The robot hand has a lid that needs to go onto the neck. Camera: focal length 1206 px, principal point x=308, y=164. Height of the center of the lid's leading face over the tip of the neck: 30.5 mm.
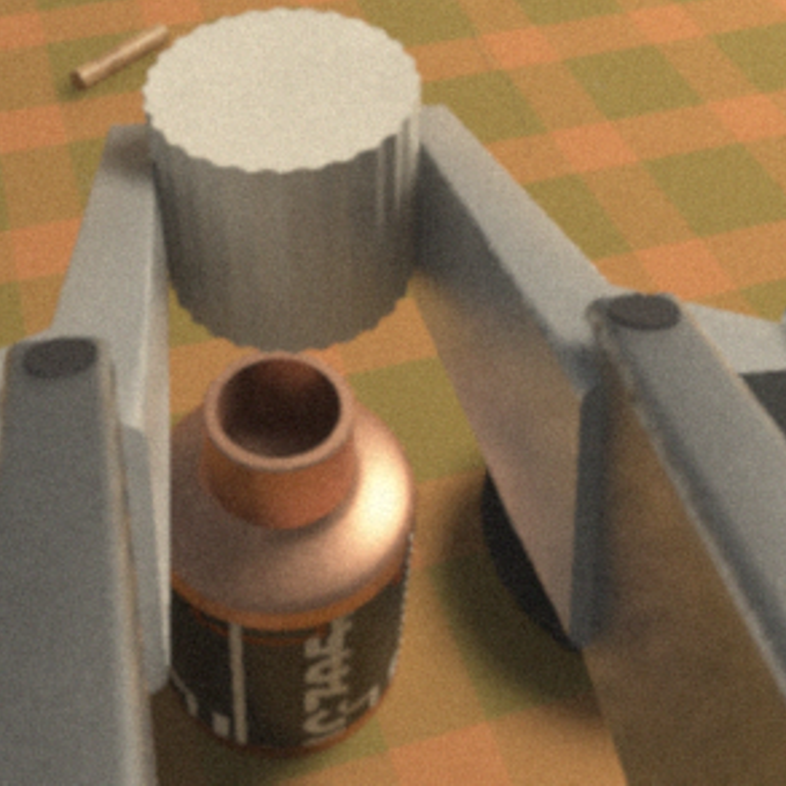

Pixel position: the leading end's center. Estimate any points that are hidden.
x=291, y=261

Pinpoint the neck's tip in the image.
x=278, y=406

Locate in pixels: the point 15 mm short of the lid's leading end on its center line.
x=285, y=156

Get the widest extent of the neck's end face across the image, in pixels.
148

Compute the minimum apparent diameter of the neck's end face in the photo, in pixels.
118

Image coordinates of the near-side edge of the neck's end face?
x=278, y=468

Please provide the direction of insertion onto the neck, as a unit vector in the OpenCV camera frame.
[-0.01, 0.76, 0.65]

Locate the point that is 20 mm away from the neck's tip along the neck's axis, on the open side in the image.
x=277, y=299

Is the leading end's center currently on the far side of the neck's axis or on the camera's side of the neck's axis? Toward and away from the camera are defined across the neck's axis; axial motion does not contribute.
Camera's side

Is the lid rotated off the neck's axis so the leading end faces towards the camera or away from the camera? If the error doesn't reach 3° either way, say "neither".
neither

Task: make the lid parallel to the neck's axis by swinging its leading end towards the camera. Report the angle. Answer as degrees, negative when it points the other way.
-1

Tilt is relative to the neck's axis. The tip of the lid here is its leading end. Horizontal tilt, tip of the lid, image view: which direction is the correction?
Left

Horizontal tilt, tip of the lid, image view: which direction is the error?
Right

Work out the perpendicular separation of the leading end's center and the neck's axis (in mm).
4
